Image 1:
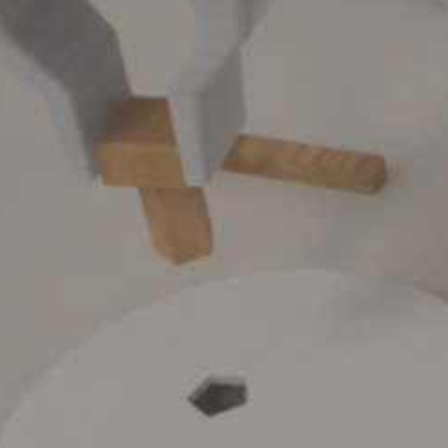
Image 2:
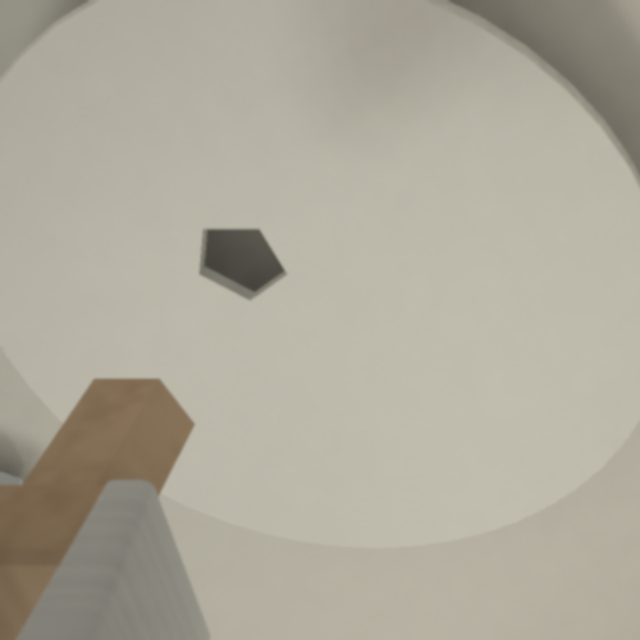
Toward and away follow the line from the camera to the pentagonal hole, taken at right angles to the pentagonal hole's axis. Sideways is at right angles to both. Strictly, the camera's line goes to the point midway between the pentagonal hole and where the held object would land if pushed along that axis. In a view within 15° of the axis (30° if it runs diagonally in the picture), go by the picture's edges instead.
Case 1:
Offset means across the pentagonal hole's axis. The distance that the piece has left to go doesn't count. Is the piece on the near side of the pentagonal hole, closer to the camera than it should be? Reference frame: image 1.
No
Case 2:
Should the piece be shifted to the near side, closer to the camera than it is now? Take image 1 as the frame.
Yes
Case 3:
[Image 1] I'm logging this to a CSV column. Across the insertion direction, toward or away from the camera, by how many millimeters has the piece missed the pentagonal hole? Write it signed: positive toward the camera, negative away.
-2.1
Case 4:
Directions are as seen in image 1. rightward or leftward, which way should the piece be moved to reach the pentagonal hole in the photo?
leftward
